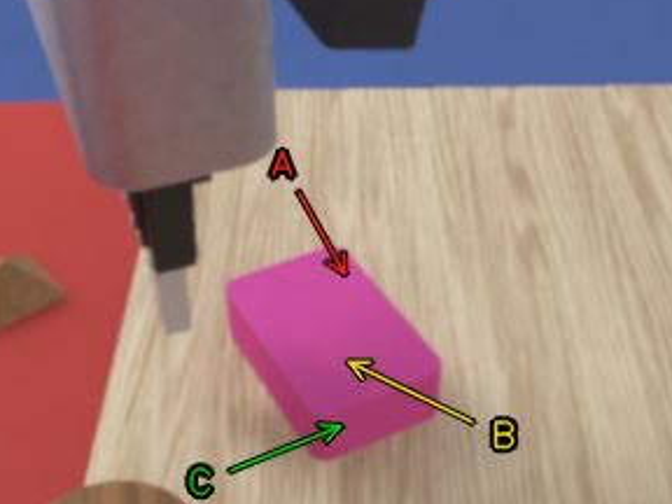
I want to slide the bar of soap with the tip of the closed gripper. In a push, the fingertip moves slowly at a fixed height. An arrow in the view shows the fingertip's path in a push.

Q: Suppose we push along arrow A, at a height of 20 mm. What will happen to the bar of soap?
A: It slides, and turns clockwise by about 5° (seen from above).
